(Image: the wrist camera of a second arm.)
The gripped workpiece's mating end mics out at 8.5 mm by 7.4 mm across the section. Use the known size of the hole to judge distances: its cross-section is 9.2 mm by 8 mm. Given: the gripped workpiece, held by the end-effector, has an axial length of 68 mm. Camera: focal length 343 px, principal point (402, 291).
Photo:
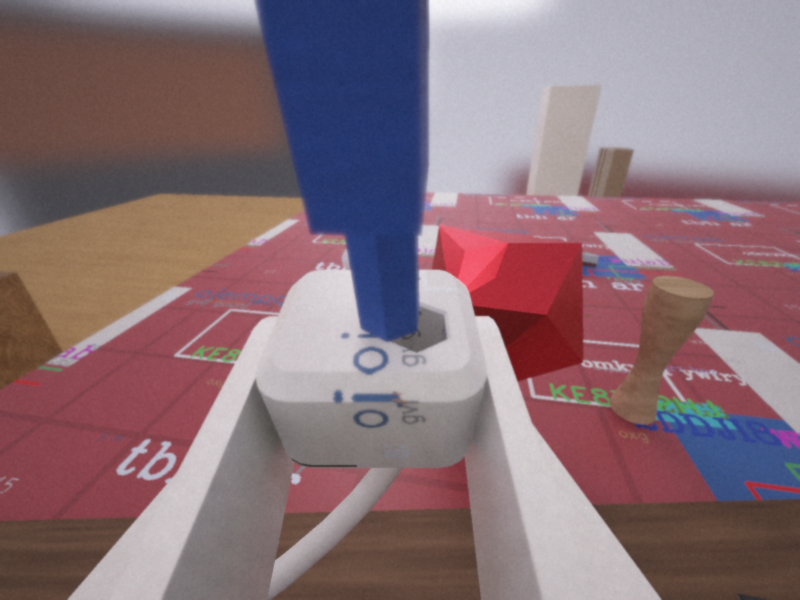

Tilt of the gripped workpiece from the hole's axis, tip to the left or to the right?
Right
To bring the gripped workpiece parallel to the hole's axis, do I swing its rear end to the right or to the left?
Right
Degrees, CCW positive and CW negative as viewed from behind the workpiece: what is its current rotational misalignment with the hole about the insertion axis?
-5°
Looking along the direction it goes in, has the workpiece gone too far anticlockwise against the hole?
No
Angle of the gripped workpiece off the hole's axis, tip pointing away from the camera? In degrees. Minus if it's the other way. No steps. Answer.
0
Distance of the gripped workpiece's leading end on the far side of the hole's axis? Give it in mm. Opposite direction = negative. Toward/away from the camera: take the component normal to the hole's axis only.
+1
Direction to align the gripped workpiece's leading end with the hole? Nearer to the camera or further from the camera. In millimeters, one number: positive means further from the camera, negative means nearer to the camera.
-1
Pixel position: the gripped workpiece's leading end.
(390, 319)
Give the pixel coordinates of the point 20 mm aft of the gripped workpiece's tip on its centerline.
(377, 169)
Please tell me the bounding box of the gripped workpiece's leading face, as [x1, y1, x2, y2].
[362, 301, 417, 341]
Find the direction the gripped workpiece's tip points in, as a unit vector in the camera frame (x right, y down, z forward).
[0.04, 0.78, 0.62]
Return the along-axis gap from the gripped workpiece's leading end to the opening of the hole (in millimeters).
0
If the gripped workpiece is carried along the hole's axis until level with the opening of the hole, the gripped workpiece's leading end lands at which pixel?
(390, 321)
